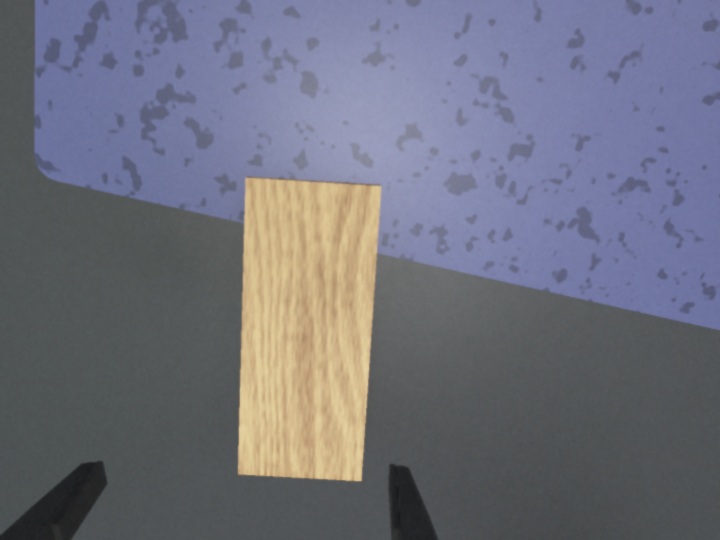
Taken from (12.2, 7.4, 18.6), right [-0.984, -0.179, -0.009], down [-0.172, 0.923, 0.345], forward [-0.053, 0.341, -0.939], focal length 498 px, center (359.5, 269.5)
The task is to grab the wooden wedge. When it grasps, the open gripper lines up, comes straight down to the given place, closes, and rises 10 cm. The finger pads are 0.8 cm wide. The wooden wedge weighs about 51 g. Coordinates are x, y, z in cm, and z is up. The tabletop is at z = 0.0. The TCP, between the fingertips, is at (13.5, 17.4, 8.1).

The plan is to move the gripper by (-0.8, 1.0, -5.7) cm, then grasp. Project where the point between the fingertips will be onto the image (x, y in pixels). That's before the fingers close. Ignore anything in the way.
(297, 388)

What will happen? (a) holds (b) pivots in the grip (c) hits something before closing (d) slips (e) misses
e

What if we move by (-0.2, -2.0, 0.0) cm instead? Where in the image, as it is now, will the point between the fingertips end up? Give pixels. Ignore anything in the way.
(263, 413)

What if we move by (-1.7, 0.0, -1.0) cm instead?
(315, 457)

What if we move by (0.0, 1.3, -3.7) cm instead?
(267, 424)

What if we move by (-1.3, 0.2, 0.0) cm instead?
(296, 487)

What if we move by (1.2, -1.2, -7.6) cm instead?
(261, 305)

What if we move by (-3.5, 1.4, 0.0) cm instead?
(367, 532)
